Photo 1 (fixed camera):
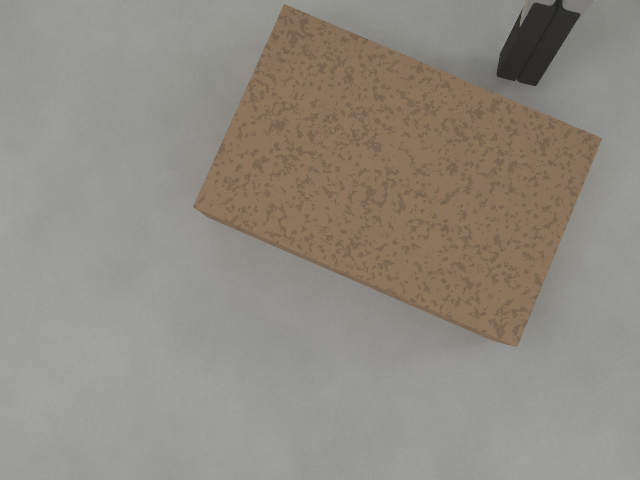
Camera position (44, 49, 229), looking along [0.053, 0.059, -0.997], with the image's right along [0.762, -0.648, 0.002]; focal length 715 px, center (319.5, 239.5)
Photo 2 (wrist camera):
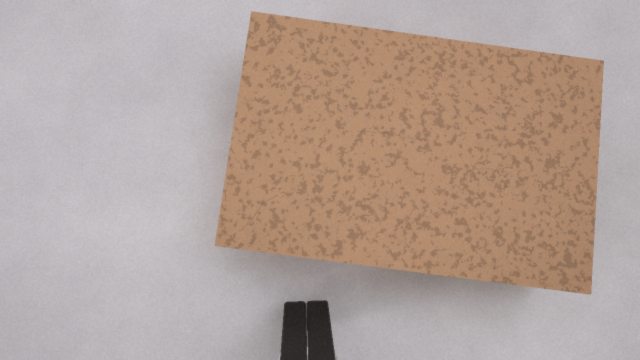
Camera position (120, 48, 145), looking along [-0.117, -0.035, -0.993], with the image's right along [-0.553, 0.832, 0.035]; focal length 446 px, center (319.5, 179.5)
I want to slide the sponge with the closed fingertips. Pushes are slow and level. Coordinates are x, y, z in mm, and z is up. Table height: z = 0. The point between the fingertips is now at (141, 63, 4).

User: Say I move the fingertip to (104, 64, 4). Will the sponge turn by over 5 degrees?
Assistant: No
